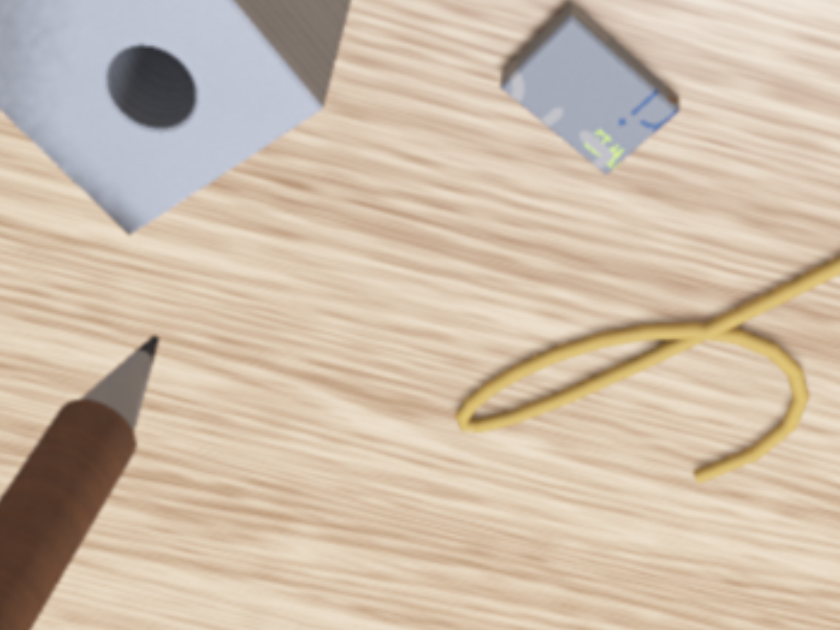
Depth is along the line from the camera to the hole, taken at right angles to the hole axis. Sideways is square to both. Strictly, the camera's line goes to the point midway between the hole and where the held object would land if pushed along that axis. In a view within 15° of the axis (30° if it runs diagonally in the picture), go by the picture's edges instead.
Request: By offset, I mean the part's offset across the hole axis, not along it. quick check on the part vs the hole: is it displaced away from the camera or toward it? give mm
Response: away from the camera, 35.8 mm

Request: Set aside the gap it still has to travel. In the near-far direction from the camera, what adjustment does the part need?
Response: Move it nearer the camera.

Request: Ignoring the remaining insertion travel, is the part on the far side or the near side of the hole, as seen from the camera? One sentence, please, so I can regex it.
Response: It is on the far side.

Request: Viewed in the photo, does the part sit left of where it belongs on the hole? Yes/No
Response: No

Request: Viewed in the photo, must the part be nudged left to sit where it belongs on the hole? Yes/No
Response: Yes

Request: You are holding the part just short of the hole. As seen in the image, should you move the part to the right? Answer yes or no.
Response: No

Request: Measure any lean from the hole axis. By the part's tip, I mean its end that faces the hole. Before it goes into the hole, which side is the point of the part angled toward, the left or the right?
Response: It's angled toward the right.

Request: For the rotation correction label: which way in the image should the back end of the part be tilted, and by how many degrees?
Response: Right, 8.9°
